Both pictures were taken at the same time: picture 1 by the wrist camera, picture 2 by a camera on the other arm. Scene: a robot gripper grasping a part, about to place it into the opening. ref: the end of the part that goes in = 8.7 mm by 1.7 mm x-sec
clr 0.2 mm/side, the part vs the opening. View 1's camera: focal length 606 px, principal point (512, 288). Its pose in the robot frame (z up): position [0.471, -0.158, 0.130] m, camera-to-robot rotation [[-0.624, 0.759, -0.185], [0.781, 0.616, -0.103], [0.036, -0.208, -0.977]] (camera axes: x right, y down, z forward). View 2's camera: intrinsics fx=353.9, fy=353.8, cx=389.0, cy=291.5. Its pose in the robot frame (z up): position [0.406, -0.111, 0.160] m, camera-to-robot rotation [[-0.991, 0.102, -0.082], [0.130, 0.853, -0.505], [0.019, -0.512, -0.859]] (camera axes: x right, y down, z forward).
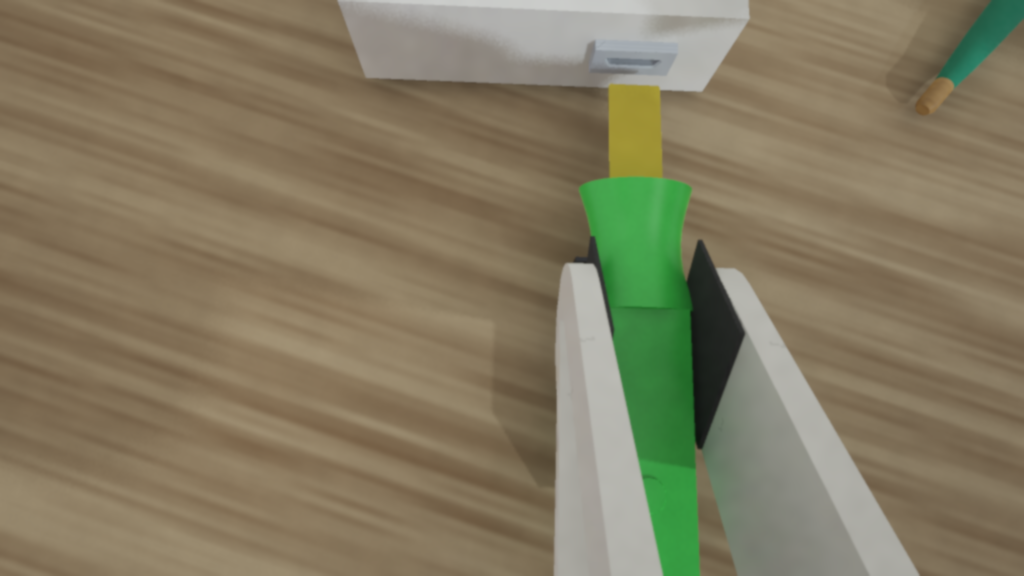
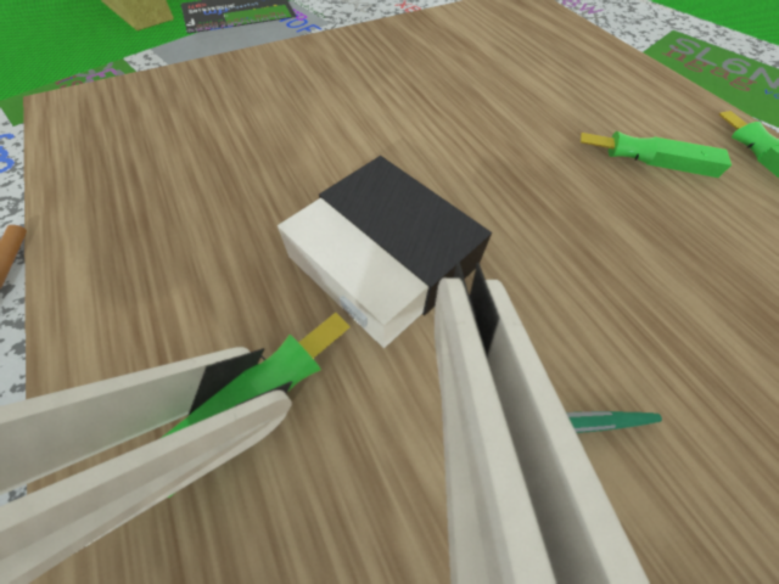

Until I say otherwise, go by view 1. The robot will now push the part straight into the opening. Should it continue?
Yes. It's lined up and straight, so guide it straight in.
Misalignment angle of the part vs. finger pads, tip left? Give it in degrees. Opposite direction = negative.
0
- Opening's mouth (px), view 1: (632, 63)
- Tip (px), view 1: (633, 87)
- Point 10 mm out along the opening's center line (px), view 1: (633, 117)
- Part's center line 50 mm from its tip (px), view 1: (639, 387)
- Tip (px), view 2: (343, 320)
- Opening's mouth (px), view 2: (351, 313)
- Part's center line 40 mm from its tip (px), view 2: (254, 393)
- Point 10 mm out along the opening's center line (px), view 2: (332, 329)
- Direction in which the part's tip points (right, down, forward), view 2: [0.71, -0.60, 0.37]
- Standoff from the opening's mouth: 4.5 mm
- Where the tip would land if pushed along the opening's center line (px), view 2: (352, 313)
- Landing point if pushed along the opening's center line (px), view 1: (632, 63)
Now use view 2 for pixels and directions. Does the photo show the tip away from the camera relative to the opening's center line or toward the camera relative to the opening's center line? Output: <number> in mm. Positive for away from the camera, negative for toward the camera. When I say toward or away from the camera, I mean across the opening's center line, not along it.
-0.1
